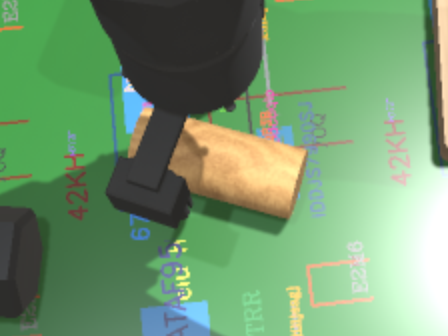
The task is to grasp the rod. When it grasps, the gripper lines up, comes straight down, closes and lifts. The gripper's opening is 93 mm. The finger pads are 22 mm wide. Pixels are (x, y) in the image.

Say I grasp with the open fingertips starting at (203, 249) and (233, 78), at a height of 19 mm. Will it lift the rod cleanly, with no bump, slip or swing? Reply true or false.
true
